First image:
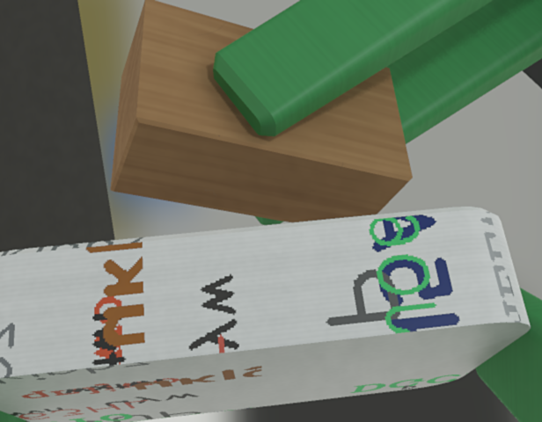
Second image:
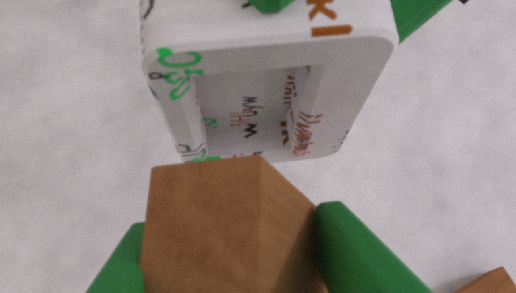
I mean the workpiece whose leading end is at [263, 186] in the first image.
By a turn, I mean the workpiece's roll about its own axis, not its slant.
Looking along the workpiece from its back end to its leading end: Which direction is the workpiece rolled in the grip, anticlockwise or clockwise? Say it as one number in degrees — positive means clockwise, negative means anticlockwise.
-22.6

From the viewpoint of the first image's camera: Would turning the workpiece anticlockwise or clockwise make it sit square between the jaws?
Anticlockwise

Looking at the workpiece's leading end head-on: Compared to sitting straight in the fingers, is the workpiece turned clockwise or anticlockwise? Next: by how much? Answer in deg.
Clockwise, 22.6°
